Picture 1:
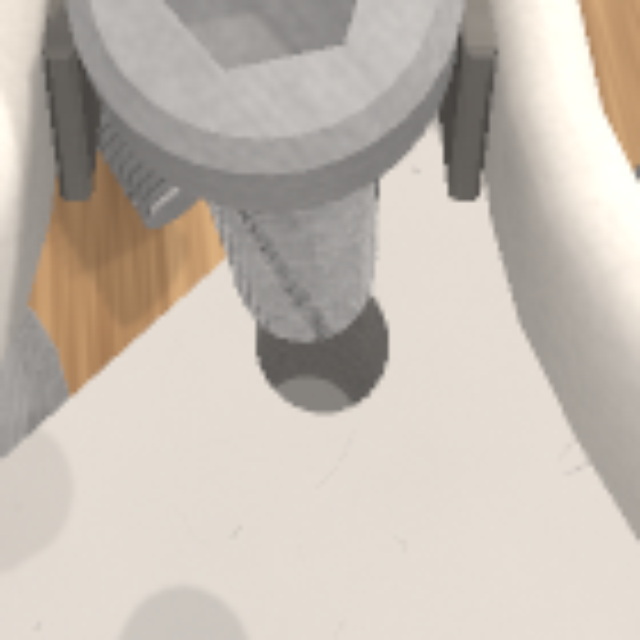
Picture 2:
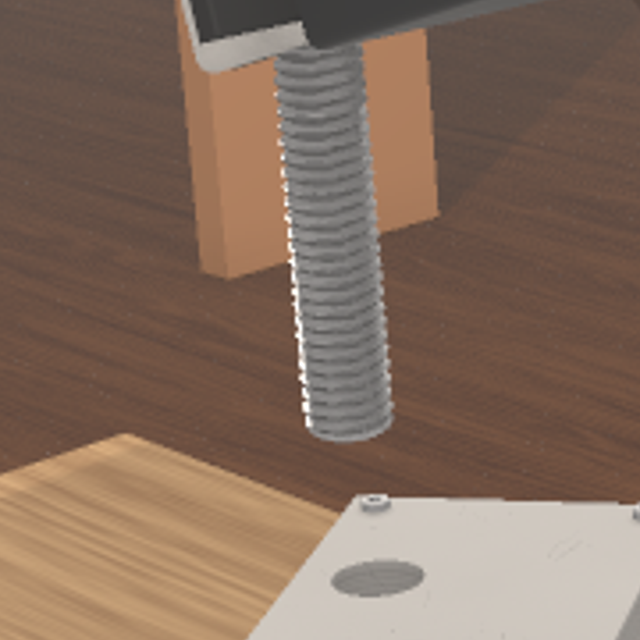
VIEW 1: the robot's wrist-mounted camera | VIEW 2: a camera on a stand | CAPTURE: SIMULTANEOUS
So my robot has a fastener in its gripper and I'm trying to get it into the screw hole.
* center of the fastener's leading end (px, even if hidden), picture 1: (304, 267)
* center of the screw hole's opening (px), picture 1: (322, 339)
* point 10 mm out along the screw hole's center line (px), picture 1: (325, 318)
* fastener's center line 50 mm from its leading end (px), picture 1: (288, 150)
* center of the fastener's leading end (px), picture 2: (349, 424)
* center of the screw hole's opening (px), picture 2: (377, 578)
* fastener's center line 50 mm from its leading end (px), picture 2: (327, 162)
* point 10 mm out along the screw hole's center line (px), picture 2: (373, 526)
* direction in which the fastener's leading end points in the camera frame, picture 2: [0.07, 0.92, 0.39]
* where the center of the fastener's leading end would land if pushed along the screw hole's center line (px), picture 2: (362, 582)
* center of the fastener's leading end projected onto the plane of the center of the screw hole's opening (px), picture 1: (297, 338)

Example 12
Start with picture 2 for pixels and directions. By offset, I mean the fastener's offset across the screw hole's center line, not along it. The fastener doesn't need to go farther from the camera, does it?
Yes, it does.

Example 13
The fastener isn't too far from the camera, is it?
No, it isn't.

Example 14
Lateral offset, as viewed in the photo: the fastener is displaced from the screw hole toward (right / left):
Left

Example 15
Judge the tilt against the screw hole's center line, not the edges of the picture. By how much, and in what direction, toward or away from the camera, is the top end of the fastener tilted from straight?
6° toward the camera

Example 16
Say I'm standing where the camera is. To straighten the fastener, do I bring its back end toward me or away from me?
Away
